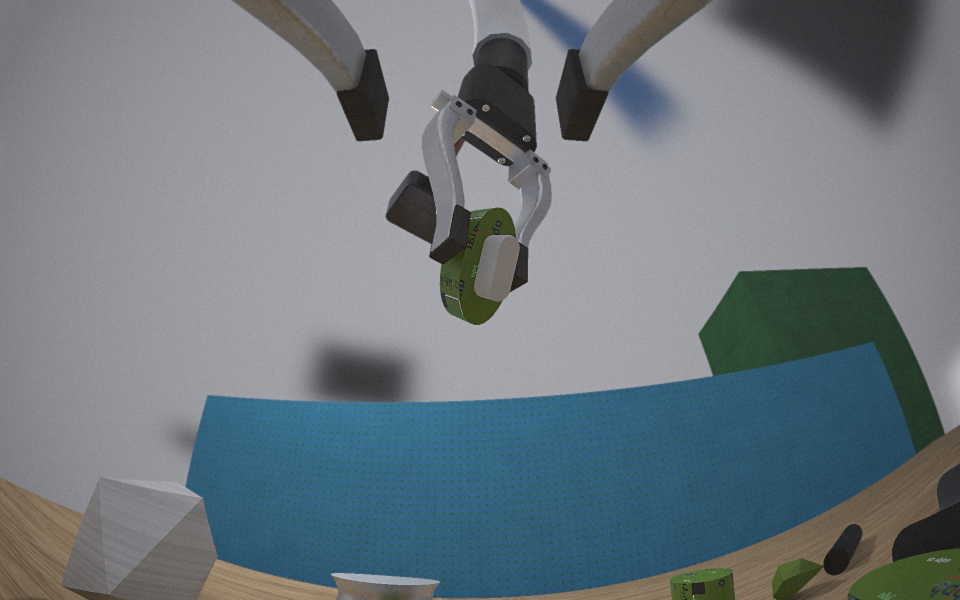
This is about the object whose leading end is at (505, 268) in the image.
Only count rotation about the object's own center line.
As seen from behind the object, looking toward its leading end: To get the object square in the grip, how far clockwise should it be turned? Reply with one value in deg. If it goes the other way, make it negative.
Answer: -13
